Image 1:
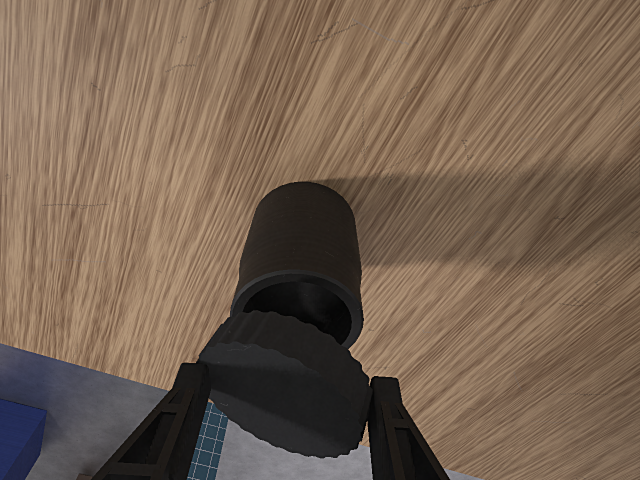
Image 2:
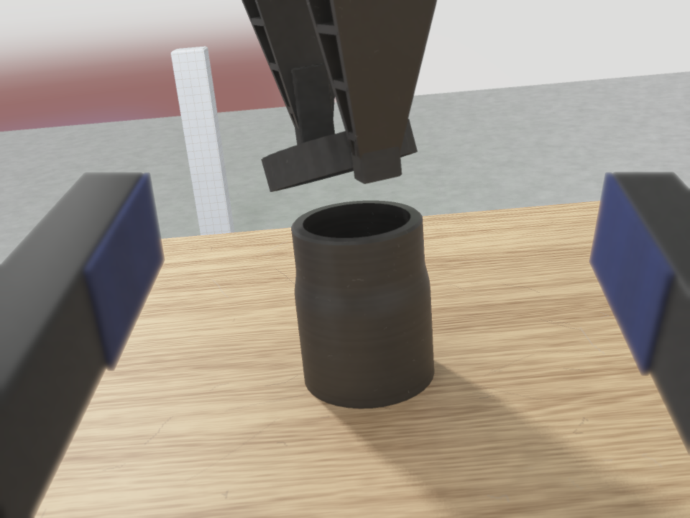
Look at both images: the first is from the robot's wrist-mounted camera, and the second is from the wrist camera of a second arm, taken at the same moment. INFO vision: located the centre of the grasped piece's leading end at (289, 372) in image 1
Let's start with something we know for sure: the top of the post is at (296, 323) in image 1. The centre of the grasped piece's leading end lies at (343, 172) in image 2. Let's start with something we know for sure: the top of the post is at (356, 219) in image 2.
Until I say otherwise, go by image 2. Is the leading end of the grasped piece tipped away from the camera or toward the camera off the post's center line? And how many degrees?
15.9 degrees toward
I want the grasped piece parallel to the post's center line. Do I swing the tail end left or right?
Right
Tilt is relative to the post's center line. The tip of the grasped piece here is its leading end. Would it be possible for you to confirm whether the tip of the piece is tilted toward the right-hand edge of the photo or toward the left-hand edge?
It is tilted toward the right-hand edge.
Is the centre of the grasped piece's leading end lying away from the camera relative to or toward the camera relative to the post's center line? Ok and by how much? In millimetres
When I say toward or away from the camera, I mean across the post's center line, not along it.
0 mm
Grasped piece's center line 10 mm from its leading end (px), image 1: (276, 401)
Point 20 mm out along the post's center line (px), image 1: (292, 375)
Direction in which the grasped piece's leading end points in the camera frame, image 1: [0.34, -0.54, 0.77]
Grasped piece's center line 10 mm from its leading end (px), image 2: (335, 142)
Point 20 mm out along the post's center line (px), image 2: (351, 162)
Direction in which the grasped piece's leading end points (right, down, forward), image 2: [0.26, 0.96, 0.09]
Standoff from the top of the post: 17 mm
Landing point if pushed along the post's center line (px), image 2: (347, 220)
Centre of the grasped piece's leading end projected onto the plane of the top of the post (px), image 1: (293, 329)
